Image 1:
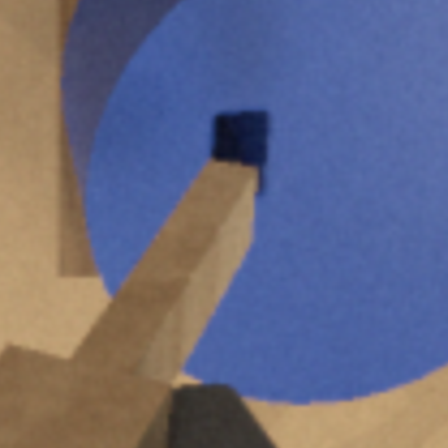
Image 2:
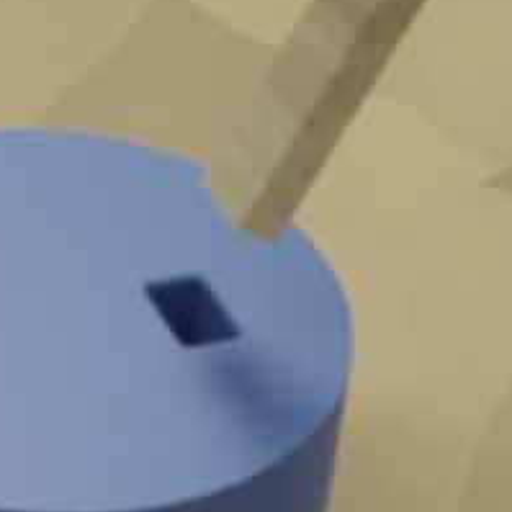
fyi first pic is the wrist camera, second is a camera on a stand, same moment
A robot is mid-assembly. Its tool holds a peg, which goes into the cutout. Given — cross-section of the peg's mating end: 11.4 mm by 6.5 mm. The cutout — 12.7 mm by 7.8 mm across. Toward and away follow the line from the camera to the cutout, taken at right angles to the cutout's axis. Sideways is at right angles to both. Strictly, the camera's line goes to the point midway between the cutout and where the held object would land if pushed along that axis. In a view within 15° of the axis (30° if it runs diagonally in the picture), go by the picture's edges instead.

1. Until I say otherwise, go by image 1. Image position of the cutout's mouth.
(240, 155)

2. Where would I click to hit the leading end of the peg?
(229, 203)

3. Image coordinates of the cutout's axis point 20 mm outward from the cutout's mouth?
(275, 222)

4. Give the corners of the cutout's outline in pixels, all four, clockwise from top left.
(214, 114), (270, 112), (264, 195), (210, 198)

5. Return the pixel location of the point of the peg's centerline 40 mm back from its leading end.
(113, 388)

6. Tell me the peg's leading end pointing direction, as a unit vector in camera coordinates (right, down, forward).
[0.40, -0.32, 0.86]

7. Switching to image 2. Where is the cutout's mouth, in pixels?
(192, 310)

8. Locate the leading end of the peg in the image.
(237, 213)

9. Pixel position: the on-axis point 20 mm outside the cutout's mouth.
(208, 181)

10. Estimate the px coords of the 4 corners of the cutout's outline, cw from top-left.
(144, 285), (200, 275), (241, 335), (184, 346)

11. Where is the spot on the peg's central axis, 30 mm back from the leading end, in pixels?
(361, 10)

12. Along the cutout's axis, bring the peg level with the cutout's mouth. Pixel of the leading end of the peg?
(225, 304)

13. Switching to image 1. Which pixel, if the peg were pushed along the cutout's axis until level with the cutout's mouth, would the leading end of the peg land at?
(207, 156)

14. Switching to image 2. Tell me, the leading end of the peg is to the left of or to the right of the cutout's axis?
right

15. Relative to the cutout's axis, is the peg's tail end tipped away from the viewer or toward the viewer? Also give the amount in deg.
away, 17°

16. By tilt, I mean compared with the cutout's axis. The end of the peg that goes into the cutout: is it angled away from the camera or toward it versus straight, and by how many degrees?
Toward the camera, 17°

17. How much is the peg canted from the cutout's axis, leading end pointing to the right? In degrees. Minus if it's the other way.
-23

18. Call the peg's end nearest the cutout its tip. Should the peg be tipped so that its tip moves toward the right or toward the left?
Its tip should move toward the right.

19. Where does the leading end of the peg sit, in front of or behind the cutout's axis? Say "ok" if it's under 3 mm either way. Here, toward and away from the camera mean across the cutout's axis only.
ok

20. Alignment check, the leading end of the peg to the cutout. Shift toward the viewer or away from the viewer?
toward

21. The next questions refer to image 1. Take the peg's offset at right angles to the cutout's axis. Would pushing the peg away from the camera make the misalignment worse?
No

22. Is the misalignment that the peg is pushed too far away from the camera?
No
